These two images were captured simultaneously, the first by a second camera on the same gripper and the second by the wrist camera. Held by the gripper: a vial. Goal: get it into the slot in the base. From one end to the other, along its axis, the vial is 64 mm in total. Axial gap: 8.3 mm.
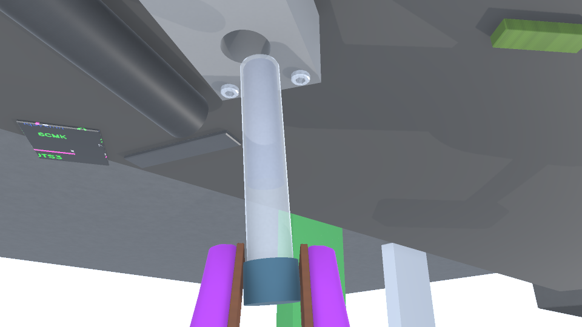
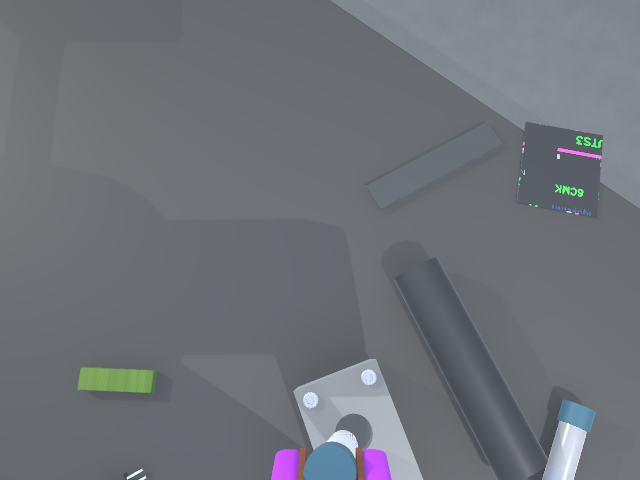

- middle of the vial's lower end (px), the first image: [259, 64]
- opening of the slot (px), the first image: [245, 47]
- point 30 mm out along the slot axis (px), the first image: [239, 137]
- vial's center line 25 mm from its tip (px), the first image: [264, 146]
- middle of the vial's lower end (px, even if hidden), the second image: [343, 445]
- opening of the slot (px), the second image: [353, 433]
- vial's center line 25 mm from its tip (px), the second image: [339, 453]
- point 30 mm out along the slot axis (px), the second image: [358, 447]
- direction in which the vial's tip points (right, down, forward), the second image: [0.10, 0.30, 0.95]
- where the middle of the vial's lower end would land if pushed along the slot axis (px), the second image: [342, 441]
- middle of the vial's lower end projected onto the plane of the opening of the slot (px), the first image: [260, 41]

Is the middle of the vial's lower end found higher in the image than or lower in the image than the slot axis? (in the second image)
lower

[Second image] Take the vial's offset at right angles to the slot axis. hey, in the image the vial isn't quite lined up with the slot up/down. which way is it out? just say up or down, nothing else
down

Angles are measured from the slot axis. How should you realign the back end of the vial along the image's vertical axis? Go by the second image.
Tilt it down

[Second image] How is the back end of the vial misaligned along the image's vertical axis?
Tilted up

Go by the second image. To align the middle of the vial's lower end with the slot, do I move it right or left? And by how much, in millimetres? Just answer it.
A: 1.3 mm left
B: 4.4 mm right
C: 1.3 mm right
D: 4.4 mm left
B

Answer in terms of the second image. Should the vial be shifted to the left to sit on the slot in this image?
No

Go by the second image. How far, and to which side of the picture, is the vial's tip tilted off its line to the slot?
4.7° to the right

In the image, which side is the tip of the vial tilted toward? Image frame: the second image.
Right

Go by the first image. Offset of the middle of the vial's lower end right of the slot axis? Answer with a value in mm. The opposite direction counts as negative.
4.2

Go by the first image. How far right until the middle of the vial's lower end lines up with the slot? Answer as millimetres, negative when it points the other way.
-4.2
